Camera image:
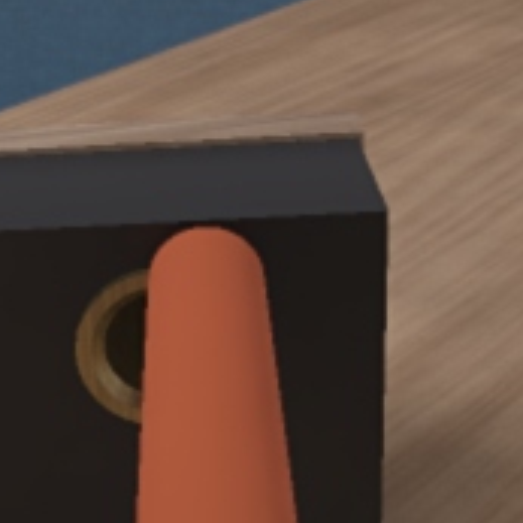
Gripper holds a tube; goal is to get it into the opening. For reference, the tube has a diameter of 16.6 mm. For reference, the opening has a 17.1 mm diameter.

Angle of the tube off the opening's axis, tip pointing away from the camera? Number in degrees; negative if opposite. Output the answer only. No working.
1
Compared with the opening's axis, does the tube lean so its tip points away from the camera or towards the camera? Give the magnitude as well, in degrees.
away, 1°
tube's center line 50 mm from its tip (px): [213, 454]
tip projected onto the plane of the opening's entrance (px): [206, 279]
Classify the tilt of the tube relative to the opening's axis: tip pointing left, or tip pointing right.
right
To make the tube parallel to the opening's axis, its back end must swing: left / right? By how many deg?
right, 2°
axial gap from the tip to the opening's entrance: 0.5 mm
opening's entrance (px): [161, 350]
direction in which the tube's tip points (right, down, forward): [0.02, -0.42, 0.91]
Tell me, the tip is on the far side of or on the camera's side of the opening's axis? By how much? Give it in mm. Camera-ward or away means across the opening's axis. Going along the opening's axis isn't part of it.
camera's side, 10.9 mm
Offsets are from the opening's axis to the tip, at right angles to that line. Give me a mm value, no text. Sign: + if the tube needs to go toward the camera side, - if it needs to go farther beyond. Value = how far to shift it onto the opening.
-10.9
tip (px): [206, 281]
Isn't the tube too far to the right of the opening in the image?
Yes
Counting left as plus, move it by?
7.2 mm
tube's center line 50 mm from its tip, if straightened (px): [227, 463]
